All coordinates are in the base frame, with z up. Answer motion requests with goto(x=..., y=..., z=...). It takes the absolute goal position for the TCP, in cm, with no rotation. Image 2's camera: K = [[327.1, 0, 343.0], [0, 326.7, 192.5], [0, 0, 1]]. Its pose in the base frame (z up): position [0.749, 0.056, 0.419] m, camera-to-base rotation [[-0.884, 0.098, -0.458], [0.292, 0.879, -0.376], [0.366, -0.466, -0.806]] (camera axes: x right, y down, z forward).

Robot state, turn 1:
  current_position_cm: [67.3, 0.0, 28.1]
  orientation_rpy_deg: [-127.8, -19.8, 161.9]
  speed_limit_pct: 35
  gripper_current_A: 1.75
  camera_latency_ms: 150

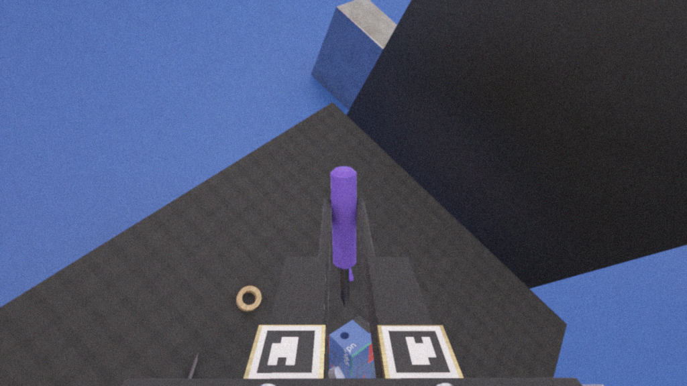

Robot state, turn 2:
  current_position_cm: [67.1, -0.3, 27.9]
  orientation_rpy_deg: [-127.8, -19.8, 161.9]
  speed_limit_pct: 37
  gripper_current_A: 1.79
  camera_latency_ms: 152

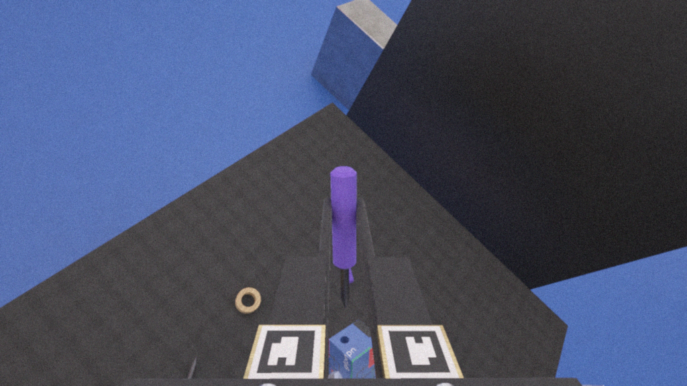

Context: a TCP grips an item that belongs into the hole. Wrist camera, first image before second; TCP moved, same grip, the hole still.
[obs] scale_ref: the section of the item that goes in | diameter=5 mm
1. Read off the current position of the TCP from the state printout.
[67.1, -0.3, 27.9]
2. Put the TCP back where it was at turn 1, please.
goto(x=67.3, y=0.0, z=28.1)
